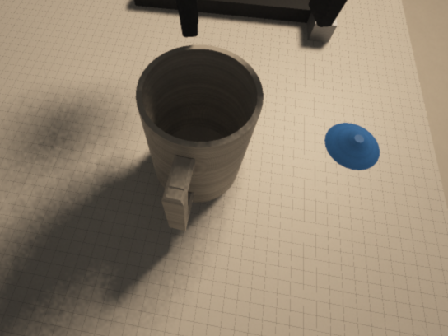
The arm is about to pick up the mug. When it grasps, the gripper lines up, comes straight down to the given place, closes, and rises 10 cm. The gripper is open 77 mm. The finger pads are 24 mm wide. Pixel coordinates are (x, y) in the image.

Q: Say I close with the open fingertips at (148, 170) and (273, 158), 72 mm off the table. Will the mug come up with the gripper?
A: Yes
